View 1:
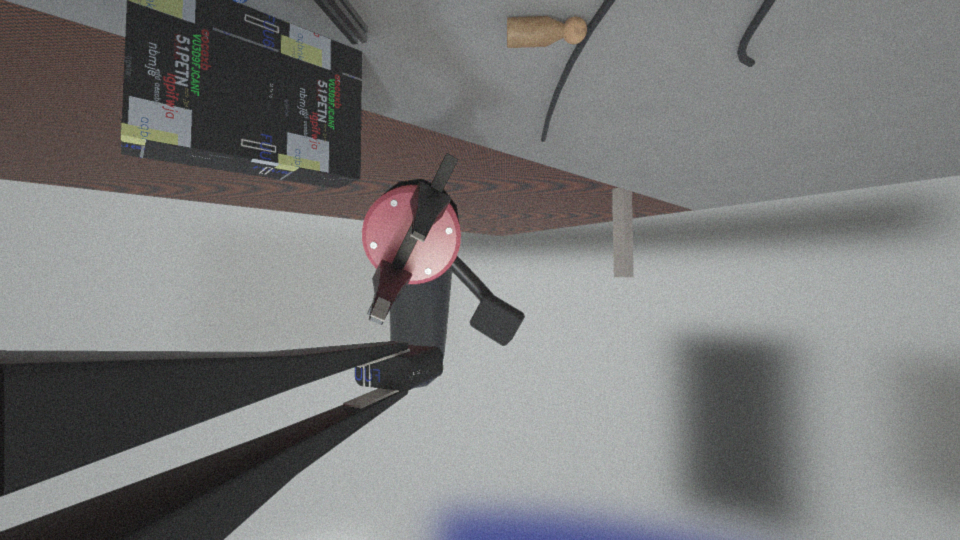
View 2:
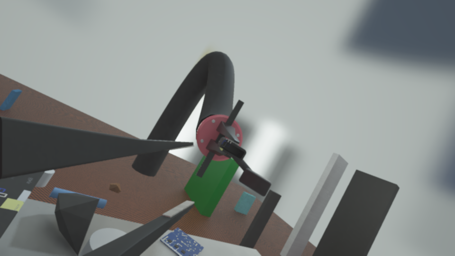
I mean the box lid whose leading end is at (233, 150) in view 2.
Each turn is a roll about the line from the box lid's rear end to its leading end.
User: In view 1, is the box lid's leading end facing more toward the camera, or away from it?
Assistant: Away
